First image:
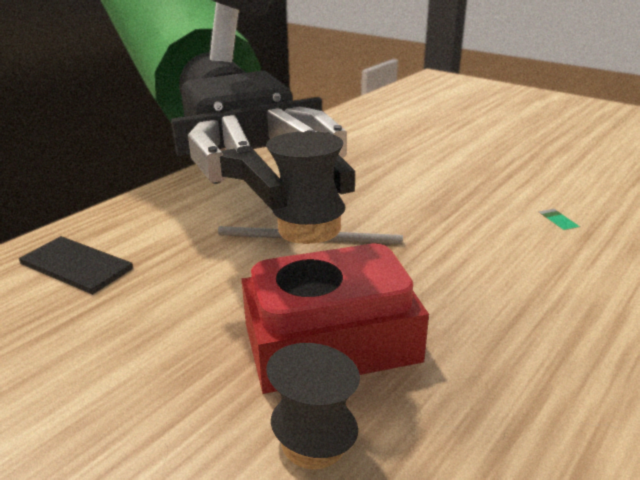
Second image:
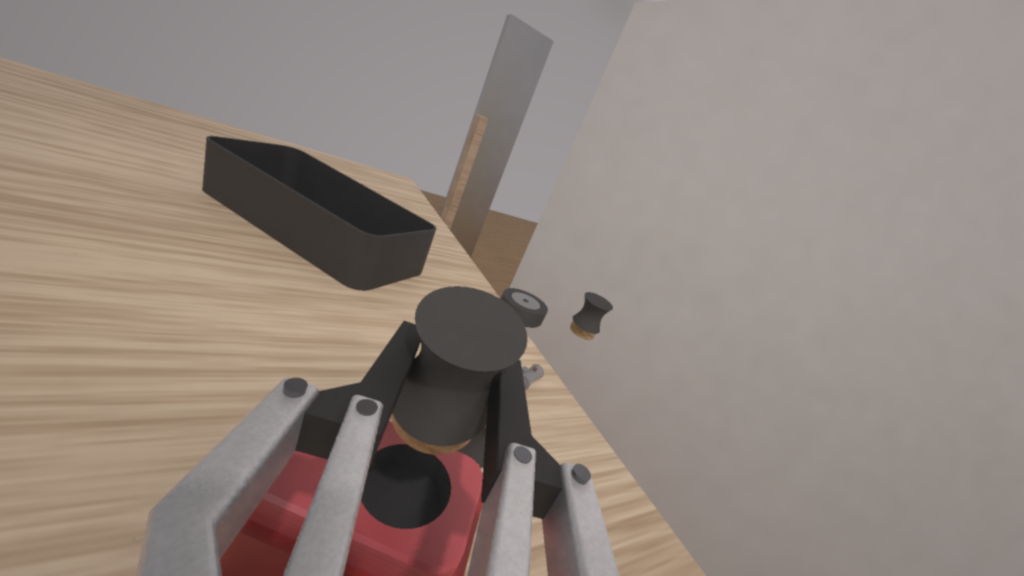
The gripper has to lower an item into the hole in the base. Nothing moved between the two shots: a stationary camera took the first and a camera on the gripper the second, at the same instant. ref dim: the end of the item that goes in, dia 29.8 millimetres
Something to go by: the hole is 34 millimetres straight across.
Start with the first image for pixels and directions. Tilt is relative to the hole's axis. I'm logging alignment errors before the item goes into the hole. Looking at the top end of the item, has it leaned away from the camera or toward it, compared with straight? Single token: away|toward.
away
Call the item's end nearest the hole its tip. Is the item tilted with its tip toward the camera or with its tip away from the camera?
It's tilted 5° with its tip toward the camera.
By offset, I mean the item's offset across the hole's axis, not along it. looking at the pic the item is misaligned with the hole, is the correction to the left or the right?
to the left
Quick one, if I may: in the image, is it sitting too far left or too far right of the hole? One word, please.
right
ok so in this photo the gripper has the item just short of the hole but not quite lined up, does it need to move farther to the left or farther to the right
farther to the left
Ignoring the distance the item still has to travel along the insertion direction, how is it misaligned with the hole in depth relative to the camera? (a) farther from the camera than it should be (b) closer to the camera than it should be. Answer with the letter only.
b
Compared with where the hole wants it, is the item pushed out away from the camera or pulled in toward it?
Pulled in
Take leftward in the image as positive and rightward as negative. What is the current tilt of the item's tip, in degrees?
-2°
